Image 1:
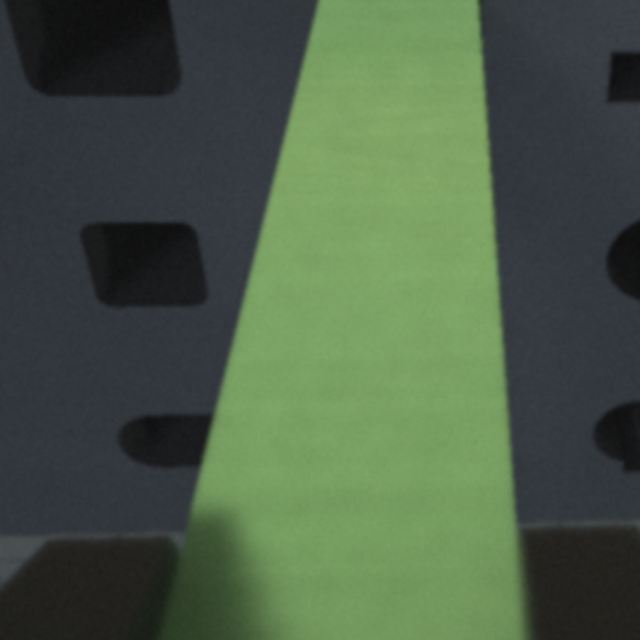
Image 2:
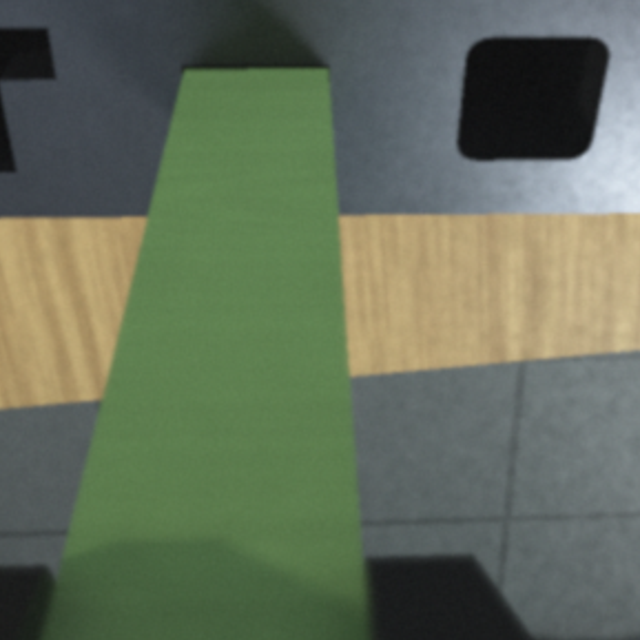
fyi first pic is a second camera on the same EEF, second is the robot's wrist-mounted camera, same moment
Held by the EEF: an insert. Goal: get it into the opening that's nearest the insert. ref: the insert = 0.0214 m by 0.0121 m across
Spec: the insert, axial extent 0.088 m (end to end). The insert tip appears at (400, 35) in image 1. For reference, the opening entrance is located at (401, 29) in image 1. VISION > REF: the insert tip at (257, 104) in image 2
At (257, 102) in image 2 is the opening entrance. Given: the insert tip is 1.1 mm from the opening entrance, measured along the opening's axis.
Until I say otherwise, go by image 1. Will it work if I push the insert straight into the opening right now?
Yes. It's lined up and straight, so push it straight in.
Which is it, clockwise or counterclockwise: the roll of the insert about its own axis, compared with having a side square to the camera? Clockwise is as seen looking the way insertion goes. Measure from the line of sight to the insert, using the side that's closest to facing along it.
Counterclockwise
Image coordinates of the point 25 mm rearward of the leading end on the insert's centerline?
(391, 140)
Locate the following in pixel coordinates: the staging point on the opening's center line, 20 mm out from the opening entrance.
(395, 108)
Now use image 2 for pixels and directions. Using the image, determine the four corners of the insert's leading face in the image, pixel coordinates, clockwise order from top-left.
(184, 69), (328, 69), (327, 137), (190, 138)
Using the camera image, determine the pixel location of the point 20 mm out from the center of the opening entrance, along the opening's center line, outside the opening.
(251, 176)
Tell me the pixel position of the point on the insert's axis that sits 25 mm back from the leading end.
(250, 201)
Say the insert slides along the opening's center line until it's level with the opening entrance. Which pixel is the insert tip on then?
(258, 100)
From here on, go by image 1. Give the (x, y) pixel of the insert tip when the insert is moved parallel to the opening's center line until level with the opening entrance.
(400, 31)
